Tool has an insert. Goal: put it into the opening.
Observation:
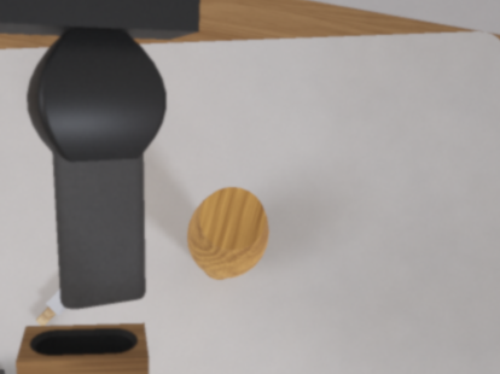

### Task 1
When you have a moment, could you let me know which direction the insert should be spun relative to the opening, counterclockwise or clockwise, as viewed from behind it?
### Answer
Clockwise
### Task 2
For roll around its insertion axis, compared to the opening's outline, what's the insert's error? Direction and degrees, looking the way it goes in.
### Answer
Counterclockwise 20°
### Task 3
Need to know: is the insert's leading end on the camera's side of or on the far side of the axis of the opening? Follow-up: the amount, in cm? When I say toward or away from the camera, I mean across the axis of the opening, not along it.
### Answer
Camera's side, 0.10 cm
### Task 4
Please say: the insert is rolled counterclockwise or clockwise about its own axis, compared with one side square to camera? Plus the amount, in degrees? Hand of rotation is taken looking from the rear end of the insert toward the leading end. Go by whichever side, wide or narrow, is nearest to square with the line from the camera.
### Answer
Counterclockwise, 19°
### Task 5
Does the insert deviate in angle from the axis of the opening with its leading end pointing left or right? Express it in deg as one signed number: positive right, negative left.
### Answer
0
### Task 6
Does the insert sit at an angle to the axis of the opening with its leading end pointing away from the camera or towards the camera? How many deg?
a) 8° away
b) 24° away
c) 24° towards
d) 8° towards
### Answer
d
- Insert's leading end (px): [104, 300]
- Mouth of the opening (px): [84, 341]
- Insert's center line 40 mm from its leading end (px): [96, 62]
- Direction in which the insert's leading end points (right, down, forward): [0.02, 0.97, 0.24]
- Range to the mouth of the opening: 10.4 cm
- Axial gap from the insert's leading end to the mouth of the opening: 0.87 cm
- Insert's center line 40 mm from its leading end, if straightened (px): [98, 61]
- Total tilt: 8°
